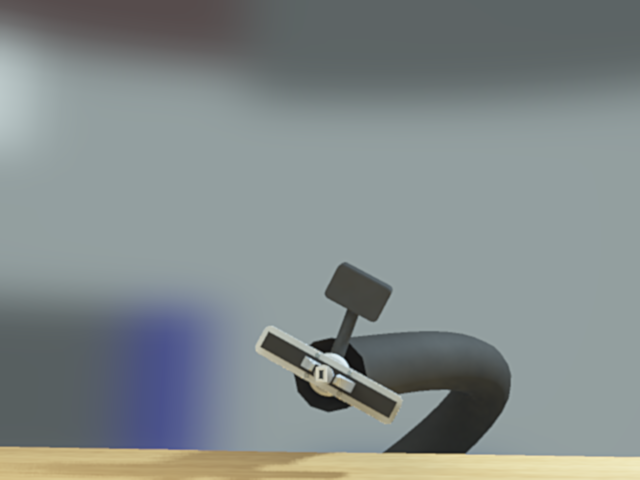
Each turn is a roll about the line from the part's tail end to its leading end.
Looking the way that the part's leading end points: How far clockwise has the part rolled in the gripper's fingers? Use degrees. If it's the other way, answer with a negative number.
27

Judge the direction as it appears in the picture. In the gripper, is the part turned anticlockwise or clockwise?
Anticlockwise

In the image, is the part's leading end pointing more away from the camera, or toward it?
Toward

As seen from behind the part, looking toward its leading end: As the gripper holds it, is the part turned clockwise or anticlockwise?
Clockwise

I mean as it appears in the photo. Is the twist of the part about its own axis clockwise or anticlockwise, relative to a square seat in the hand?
Anticlockwise
